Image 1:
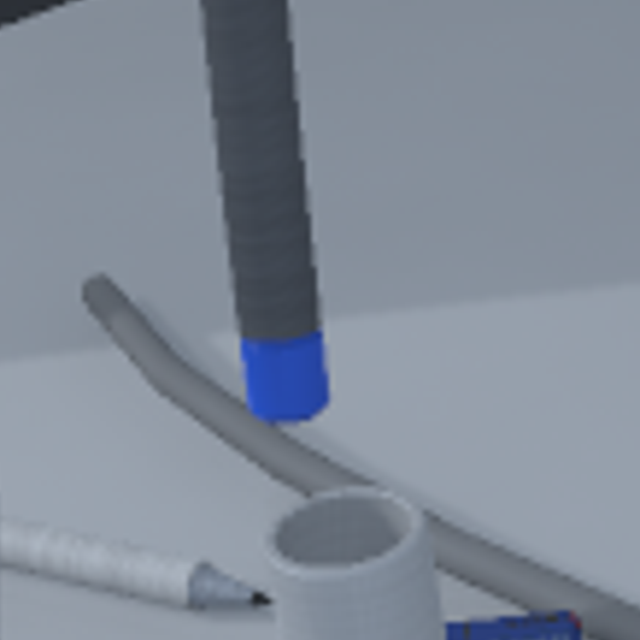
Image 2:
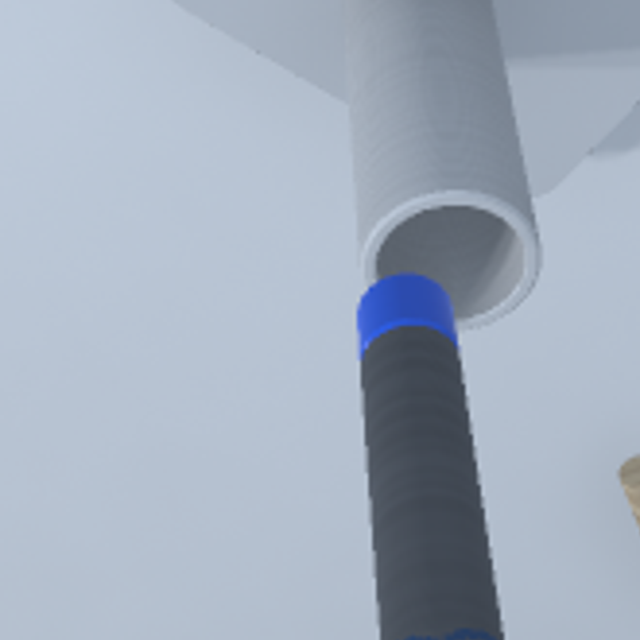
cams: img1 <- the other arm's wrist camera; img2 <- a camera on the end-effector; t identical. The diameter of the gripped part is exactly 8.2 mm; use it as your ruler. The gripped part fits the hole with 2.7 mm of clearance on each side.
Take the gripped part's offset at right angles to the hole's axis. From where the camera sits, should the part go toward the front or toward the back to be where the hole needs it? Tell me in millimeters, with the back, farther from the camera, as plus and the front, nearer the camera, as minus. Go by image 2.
+4.7 mm
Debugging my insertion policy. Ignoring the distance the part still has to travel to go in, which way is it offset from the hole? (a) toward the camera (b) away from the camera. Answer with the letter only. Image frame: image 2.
a
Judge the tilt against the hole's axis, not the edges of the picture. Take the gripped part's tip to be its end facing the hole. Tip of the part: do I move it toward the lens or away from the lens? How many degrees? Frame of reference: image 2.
Toward the lens, 8°
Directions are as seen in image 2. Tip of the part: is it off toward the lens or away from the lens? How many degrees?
Away from the lens, 8°
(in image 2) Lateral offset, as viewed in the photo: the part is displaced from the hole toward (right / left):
Left
